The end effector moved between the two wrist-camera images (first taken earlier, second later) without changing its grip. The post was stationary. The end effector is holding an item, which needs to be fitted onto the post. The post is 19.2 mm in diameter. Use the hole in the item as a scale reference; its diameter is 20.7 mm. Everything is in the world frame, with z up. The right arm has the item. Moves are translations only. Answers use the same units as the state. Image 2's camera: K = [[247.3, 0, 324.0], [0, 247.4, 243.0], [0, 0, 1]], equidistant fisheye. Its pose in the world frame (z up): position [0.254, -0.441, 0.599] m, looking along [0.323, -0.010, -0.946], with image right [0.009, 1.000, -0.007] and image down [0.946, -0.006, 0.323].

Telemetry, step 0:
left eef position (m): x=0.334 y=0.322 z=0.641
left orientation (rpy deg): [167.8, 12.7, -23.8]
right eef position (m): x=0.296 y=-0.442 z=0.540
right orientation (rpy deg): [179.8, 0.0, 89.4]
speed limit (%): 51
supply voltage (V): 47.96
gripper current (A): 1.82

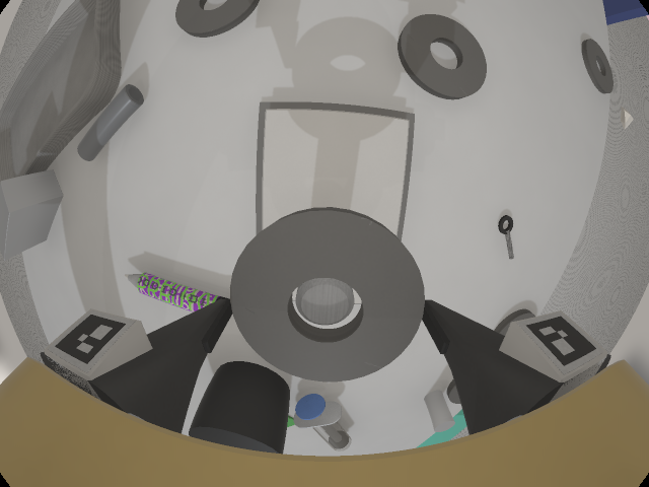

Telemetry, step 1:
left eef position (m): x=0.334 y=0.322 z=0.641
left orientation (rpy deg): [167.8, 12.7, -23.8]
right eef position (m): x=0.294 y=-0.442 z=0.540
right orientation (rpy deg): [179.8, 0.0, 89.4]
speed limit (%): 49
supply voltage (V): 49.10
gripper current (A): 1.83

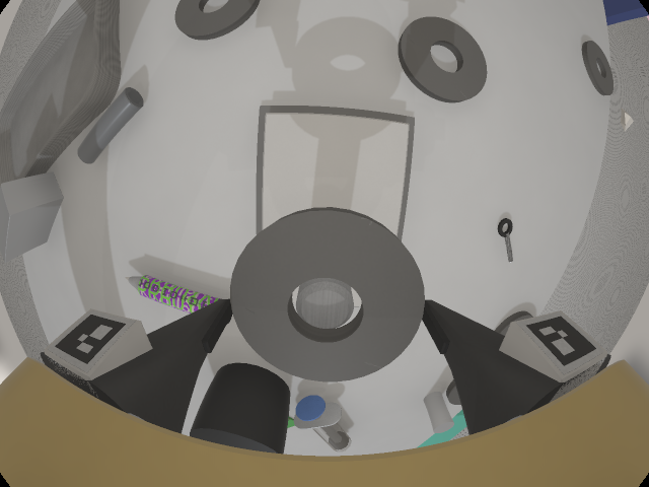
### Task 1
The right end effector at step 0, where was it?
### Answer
x=0.296 y=-0.442 z=0.540
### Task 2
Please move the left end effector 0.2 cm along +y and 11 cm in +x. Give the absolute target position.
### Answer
x=0.444 y=0.324 z=0.641
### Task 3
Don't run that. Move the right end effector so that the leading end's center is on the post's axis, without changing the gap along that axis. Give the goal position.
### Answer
x=0.300 y=-0.443 z=0.540
